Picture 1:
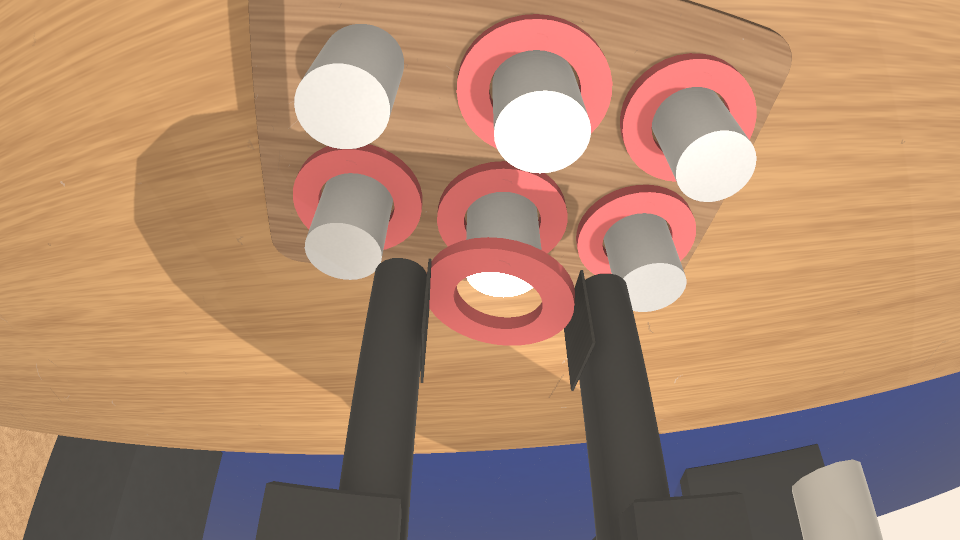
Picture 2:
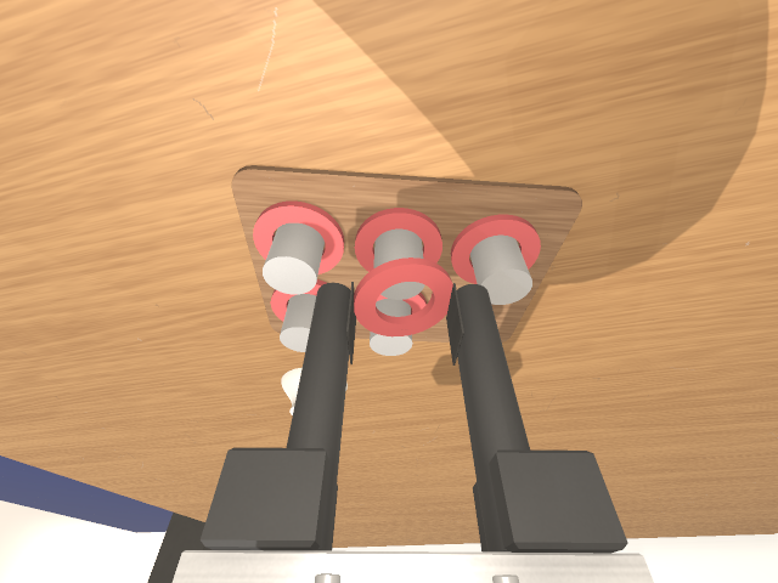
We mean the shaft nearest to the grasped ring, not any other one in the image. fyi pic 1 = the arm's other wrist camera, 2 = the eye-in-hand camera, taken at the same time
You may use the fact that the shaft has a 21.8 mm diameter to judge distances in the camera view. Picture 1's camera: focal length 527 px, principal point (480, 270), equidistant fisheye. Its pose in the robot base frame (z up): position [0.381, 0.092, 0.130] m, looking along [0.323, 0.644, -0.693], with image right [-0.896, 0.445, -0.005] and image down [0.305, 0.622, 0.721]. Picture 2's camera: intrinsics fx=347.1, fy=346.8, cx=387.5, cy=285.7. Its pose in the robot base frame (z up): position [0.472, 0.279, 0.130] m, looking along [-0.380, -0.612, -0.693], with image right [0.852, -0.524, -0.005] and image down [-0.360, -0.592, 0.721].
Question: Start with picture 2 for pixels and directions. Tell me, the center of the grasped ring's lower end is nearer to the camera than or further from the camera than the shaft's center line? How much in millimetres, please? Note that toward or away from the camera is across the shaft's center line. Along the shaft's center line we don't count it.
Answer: Further, 1 mm

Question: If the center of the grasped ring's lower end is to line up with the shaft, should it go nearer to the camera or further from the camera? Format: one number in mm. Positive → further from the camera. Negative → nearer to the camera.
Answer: -1

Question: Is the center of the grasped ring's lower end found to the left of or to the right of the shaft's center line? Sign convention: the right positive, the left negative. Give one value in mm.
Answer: 1

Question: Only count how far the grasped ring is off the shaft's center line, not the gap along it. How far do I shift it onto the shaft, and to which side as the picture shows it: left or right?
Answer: 1 mm to the left

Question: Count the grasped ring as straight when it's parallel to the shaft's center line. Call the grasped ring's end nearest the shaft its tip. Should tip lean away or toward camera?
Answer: toward

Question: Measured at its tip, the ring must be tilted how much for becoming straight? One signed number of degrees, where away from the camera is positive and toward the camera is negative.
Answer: -3°

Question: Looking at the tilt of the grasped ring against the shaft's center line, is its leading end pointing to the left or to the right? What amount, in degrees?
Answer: Left, 9°
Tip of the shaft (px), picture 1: (504, 271)
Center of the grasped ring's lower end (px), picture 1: (499, 290)
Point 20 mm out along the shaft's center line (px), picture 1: (506, 328)
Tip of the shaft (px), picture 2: (399, 282)
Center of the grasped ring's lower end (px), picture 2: (403, 296)
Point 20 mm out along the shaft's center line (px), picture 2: (400, 320)
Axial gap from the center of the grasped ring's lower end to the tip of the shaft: 8 mm
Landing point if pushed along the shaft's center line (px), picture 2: (402, 283)
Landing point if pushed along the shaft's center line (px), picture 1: (499, 270)
